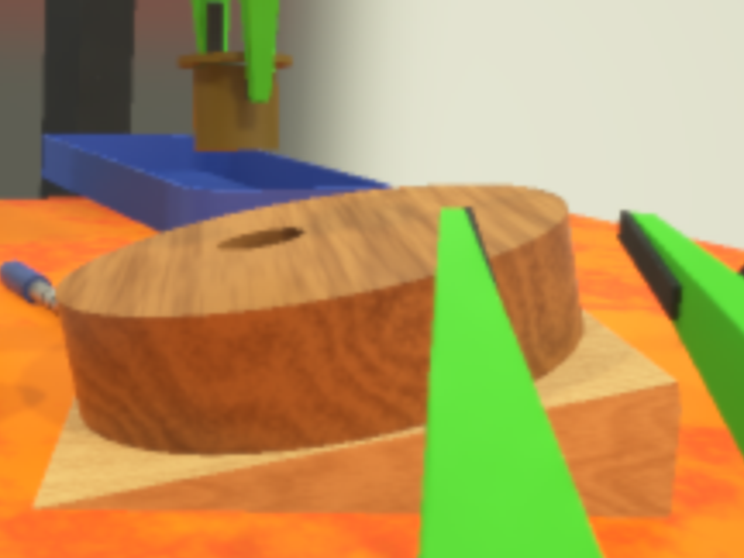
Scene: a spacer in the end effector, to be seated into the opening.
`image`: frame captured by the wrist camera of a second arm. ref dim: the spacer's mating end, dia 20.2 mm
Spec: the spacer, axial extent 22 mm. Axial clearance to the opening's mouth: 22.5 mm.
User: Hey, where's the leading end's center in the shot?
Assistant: [236, 150]
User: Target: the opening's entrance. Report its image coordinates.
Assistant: [260, 238]
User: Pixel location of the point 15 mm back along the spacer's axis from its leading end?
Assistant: [235, 86]
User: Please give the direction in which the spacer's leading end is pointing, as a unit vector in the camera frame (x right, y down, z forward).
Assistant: [0.02, 1.00, 0.03]
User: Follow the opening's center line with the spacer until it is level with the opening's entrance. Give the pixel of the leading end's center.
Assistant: [253, 241]
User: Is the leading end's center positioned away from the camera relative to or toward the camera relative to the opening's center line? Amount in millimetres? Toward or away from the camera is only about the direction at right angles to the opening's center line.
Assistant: Hard to tell from this view: somewhere between 8.0 mm toward and 11.0 mm away. A closer look or another angle would help.
